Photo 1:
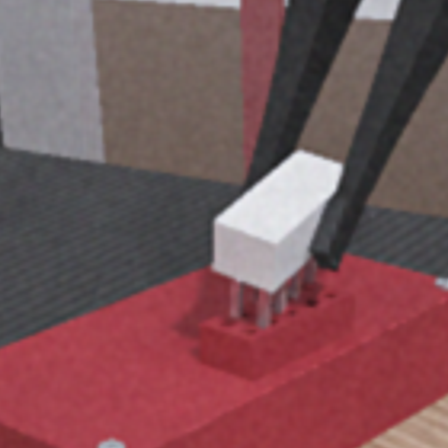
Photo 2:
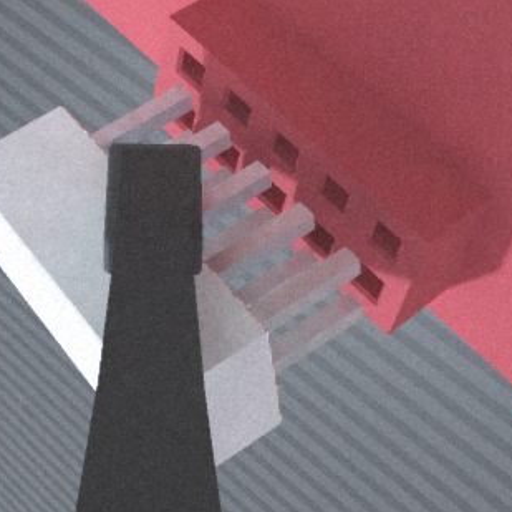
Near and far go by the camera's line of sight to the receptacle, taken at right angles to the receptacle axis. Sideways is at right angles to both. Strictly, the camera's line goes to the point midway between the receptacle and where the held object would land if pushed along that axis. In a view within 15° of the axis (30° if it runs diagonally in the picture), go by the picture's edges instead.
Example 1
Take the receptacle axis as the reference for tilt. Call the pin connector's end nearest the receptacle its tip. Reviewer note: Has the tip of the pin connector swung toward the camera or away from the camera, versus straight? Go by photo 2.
The tip has swung 14° toward the camera.
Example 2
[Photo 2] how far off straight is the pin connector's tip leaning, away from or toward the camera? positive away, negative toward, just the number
-14°
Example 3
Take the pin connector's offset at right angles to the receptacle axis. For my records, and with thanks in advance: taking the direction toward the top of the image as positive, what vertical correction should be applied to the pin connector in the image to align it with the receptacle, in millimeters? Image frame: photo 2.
+2 mm
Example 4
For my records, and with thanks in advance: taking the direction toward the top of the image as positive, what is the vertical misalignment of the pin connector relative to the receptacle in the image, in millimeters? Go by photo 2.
-2 mm
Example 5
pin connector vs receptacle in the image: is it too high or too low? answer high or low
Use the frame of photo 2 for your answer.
low
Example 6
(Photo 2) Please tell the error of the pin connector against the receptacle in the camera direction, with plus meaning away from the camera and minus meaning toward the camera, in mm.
-2 mm
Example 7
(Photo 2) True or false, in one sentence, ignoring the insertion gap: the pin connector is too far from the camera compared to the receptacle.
False, it is not too far from the camera.
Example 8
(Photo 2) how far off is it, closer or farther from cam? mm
closer, 2 mm
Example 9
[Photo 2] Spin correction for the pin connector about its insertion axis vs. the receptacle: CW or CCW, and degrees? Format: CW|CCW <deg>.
CW 11
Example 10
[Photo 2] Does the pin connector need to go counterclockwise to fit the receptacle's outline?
No
